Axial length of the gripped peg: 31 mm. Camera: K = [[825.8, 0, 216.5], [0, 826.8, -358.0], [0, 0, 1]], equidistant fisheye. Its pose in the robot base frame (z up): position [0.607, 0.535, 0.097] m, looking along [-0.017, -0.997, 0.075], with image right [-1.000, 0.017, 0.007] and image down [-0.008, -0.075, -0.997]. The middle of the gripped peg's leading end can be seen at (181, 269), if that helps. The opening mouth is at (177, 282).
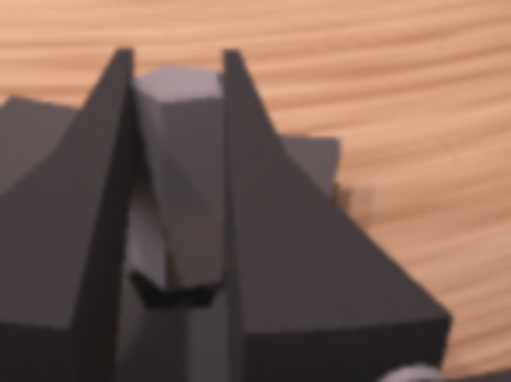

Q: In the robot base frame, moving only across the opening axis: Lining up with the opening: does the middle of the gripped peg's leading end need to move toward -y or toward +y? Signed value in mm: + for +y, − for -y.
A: +1.3

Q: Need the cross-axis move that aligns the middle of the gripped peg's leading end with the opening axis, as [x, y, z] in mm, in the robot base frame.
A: [0.6, 1.3, 0.0]

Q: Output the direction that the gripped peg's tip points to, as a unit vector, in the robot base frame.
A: [0.00, 0.09, -1.00]

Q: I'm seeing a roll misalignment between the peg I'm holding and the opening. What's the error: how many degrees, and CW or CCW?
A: 14° CCW

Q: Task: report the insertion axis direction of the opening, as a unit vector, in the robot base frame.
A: [0.00, 0.00, -1.00]

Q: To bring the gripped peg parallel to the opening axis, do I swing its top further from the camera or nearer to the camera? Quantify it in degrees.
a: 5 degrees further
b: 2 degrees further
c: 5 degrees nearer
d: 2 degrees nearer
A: c

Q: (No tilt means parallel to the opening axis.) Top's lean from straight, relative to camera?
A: 5° away from the camera.

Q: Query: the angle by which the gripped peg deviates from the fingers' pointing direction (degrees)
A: 99

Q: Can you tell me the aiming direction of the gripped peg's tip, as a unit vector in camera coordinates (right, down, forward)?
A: [0.00, 0.99, -0.17]

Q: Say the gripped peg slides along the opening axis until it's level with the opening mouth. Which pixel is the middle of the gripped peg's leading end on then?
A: (181, 277)

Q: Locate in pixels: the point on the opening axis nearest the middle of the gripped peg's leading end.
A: (177, 274)
